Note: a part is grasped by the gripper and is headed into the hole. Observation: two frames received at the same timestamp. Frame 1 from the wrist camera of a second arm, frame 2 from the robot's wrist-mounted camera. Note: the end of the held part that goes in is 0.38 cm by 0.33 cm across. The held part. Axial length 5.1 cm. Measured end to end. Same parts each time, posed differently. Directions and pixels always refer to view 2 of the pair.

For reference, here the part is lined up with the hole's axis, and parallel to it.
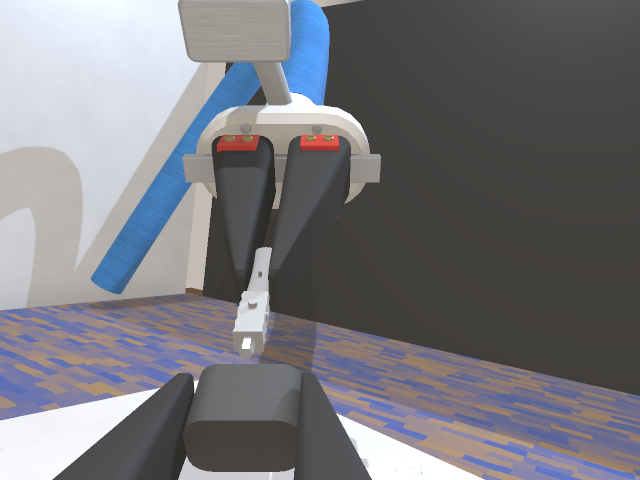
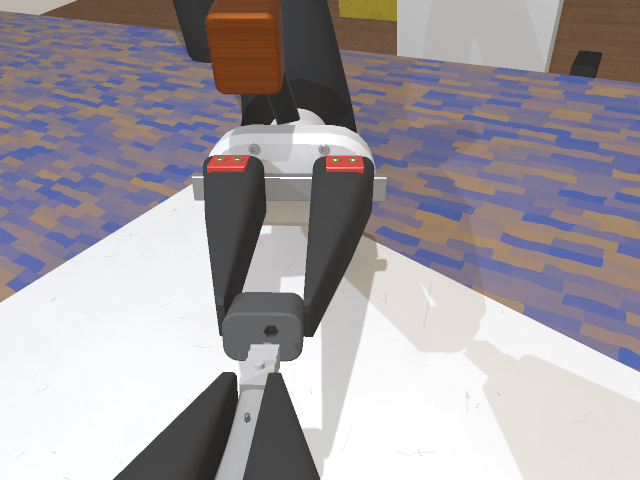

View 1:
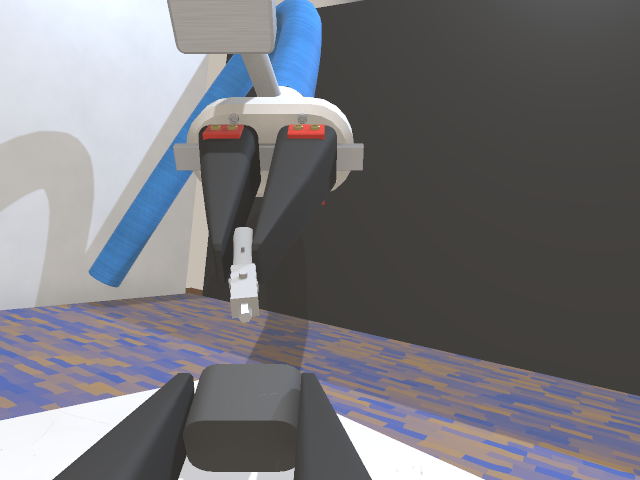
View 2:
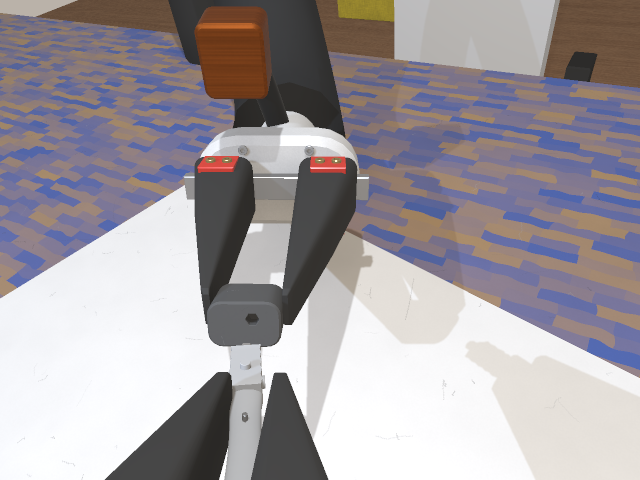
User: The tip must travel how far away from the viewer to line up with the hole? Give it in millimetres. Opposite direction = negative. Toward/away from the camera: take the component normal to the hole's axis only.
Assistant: +2
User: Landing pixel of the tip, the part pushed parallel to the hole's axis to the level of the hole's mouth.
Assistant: [257, 314]

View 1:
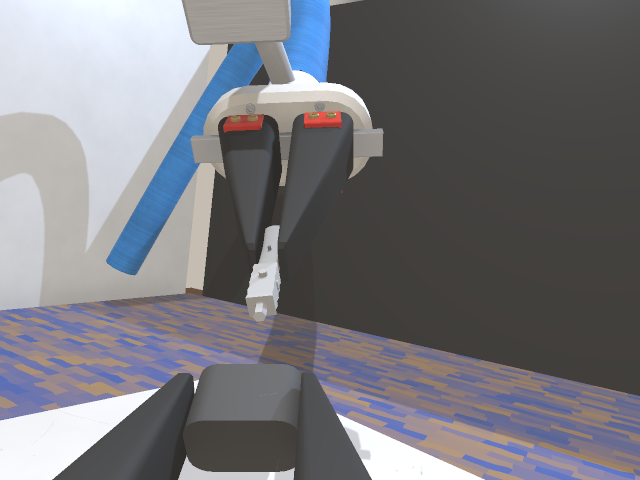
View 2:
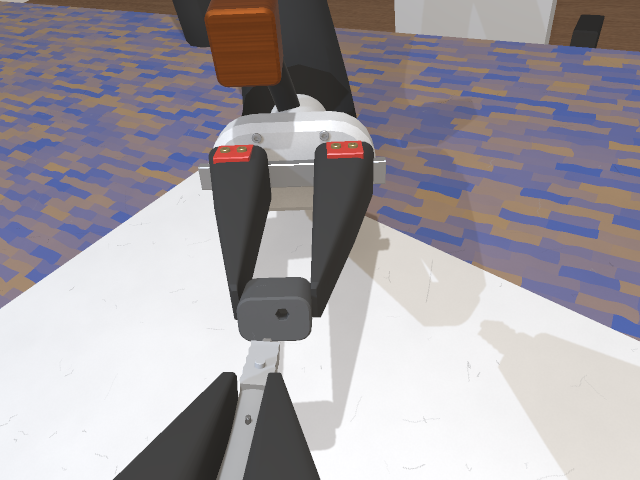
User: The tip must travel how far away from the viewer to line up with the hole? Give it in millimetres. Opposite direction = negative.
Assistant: +2
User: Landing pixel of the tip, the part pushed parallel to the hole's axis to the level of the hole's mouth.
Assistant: [275, 308]

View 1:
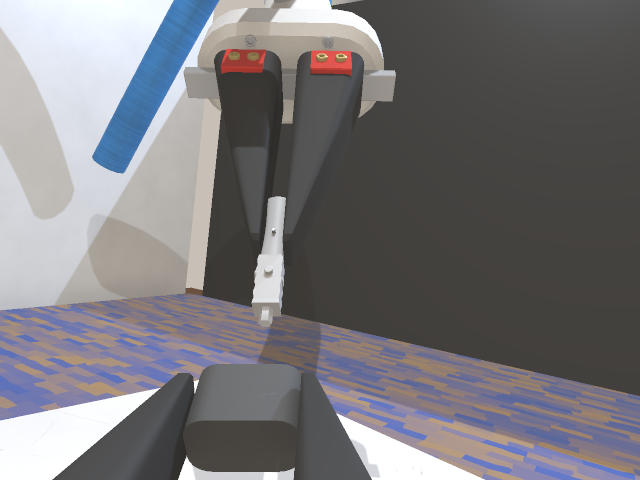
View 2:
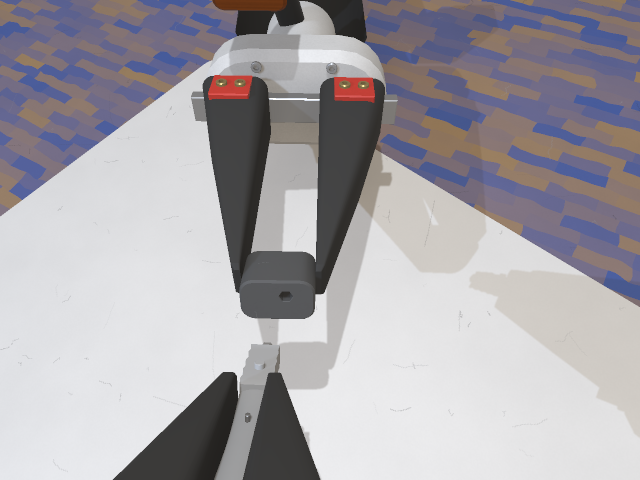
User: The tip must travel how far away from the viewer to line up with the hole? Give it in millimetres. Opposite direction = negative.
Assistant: -1
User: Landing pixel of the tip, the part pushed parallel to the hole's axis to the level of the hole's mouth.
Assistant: [274, 297]

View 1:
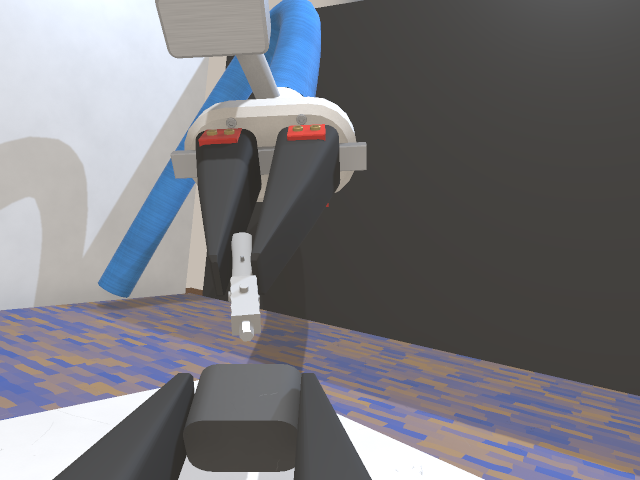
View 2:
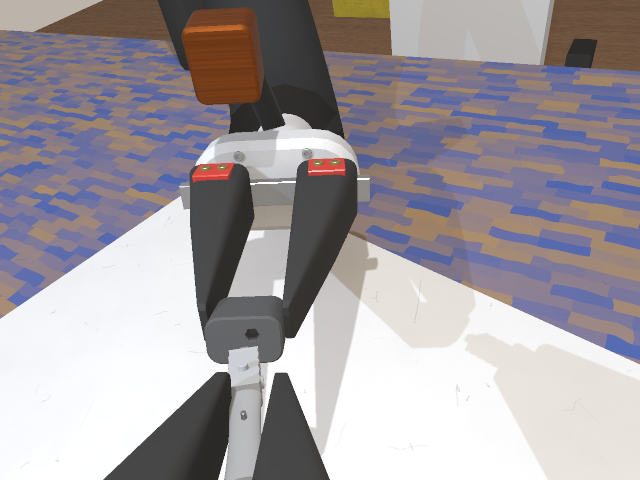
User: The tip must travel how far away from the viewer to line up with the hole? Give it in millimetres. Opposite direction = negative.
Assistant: +2
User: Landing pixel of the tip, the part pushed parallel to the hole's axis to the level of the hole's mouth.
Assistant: [252, 329]

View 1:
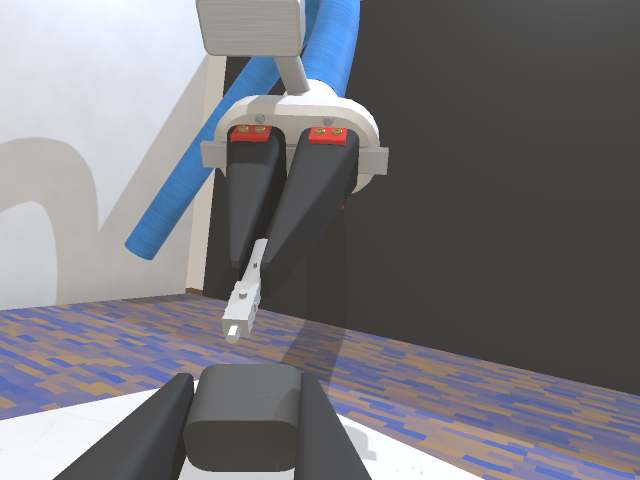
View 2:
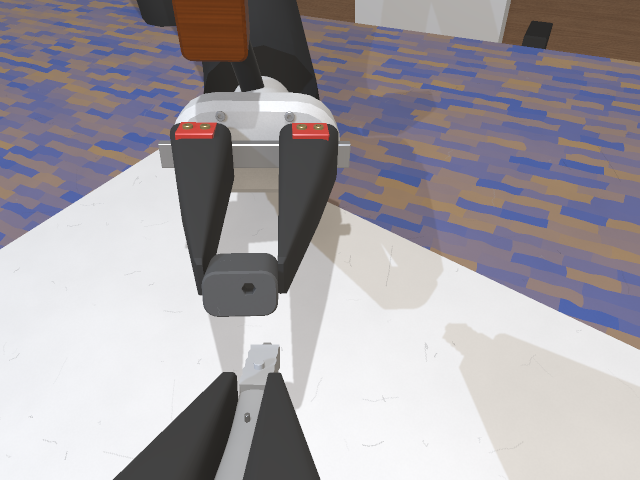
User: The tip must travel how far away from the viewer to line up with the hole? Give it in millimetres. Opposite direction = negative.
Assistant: -6
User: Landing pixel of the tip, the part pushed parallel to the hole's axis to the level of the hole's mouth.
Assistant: [269, 308]
